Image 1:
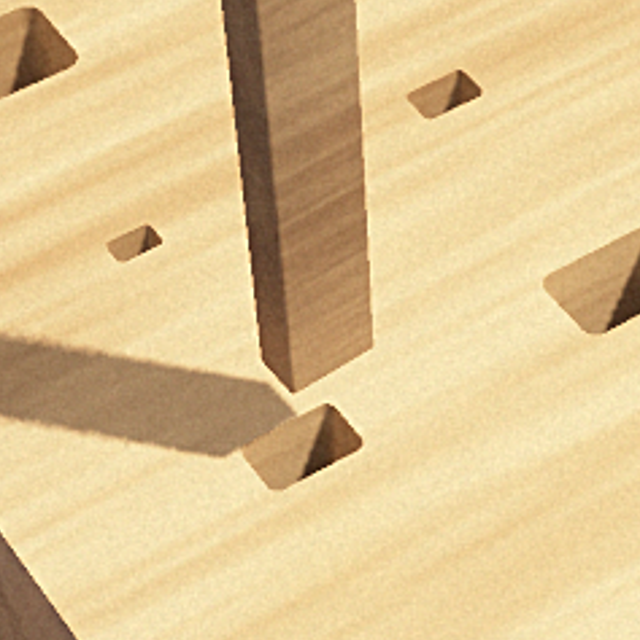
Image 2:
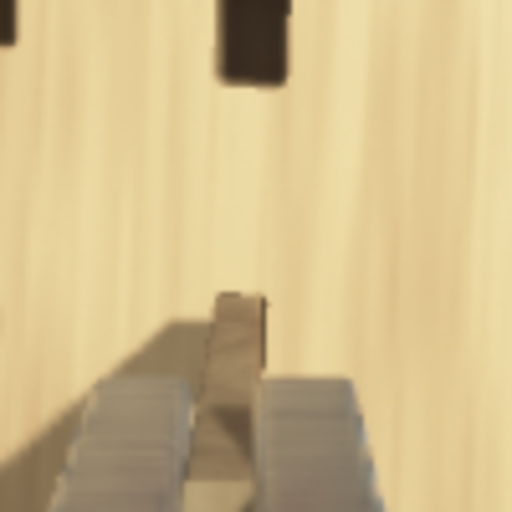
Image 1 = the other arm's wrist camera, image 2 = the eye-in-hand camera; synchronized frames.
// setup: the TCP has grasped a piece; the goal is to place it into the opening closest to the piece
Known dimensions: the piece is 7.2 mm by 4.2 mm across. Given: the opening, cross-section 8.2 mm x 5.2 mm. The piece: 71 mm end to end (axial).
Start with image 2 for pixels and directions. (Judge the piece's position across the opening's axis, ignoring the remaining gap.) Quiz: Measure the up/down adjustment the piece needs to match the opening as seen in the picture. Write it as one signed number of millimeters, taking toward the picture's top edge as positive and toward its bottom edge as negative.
-1.6 mm
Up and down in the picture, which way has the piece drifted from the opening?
Up
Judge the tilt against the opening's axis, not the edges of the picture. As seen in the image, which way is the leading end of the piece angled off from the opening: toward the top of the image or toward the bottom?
top
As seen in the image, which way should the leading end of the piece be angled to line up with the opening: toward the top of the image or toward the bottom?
bottom
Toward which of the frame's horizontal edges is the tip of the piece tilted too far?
Toward the top edge
